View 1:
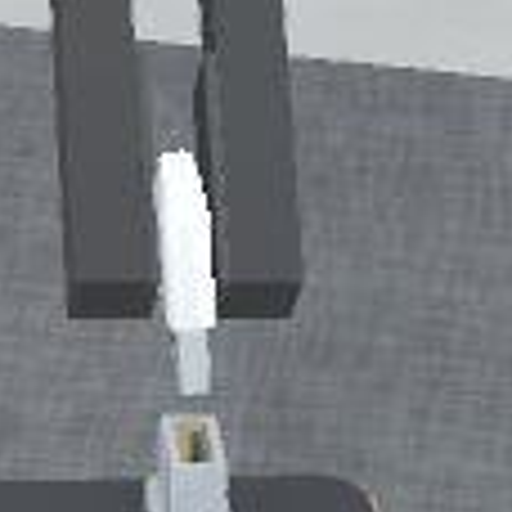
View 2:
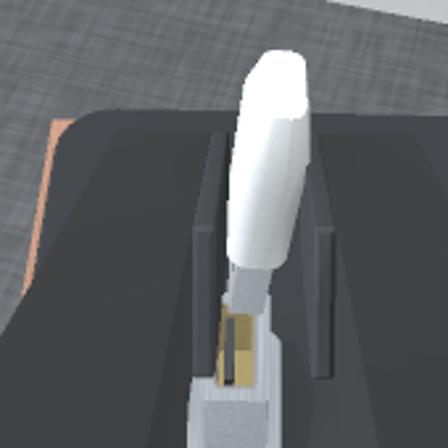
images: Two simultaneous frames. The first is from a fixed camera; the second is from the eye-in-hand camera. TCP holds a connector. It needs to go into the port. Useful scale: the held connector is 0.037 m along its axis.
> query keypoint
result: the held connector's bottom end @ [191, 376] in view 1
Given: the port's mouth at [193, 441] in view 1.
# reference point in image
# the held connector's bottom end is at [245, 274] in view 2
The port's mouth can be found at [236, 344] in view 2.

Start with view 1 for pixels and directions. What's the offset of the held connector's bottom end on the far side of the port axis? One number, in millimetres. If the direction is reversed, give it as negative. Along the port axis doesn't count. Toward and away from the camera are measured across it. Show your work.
View 1: tip at [191, 376], port at [193, 441]
View 2: tip at [245, 274], port at [236, 344]
Let g be the gap along the axis, d the offset away from view 1's camera, and s the offset to the right in view 1
s ≈ -0.8 mm
In view 1 it looks 10.4 mm out along the axis: 0.85 g + 0.52 d = 10.4
In view 2 it looks 8.8 mm out along the axis: 0.52 g - 0.85 d + 0.13 s = 8.8
Solving: g = 13.6 mm, d = -2.2 mm
=> -2.2

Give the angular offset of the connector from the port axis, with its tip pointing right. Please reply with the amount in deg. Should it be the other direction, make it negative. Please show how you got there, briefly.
Tip at [191, 376]
30 mm back along its center line: [181, 208]
If it were straight, that would be at [199, 208]
The difference has a component of 18.7 px left
At about 6.45 px/mm, that's 18.7 / 6.45 = 2.9 mm
Its top leans asin(2.9 / 30) = 6° that way, so its tip points right
=> 6

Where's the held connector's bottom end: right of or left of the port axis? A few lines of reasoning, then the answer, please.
Tip at [191, 376], port at [193, 441]
Gap along the axis ≈ 13.6 mm
Pushed straight in, it lands at [188, 448]
Its miss has a component of 4.8 px left
Scale that way ≈ 6.12 px/mm
Offset = 4.8 / 6.12 = 0.8 mm
=> left
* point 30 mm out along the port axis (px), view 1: [201, 279]
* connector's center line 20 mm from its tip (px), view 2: [264, 180]
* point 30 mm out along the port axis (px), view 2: [238, 209]
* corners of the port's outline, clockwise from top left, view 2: [219, 304], [255, 305], [253, 387], [216, 386]
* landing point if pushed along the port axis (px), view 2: [244, 331]

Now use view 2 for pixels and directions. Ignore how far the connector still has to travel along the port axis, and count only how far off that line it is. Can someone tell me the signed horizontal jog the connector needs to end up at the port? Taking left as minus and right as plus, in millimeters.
-1.1 mm

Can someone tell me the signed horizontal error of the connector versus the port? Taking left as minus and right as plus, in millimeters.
+1.1 mm
